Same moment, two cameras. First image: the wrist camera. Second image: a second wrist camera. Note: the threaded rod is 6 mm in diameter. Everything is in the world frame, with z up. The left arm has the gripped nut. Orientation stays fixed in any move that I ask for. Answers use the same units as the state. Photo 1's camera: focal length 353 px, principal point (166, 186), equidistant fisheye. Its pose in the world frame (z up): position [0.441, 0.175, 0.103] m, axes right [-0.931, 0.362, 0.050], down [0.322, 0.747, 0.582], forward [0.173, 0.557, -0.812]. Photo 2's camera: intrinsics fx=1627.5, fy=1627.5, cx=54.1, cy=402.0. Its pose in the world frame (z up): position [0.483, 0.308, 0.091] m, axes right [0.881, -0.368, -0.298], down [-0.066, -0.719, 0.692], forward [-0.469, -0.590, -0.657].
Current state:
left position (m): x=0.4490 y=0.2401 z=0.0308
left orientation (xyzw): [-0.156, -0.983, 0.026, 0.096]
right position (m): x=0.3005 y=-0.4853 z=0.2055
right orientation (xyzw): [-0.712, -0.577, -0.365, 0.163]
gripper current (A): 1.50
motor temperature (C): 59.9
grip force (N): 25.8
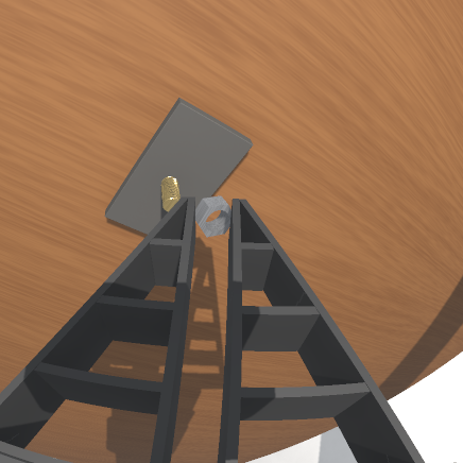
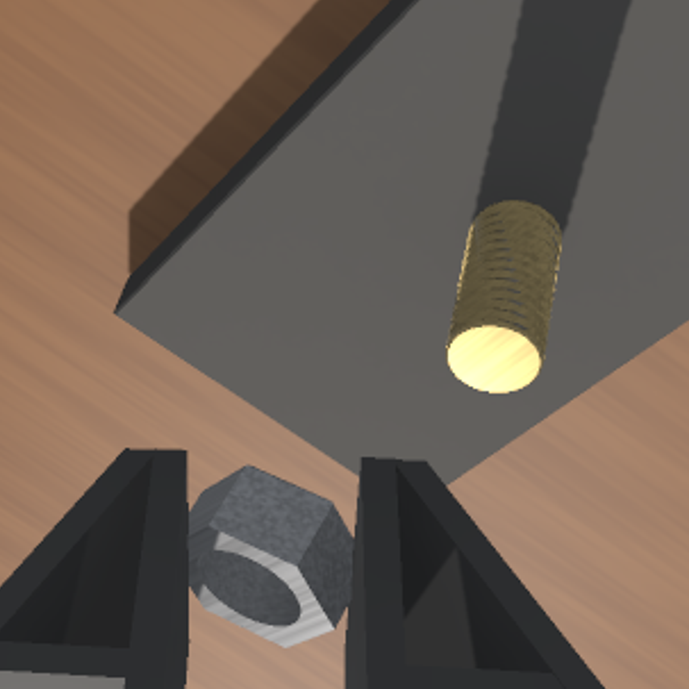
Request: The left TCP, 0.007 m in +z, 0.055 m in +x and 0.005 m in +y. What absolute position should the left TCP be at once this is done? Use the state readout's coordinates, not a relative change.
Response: x=0.5040 y=0.2451 z=0.0378
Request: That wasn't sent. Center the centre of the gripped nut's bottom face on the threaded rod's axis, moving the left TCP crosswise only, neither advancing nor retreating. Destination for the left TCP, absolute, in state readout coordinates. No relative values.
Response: x=0.4606 y=0.2423 z=0.0308
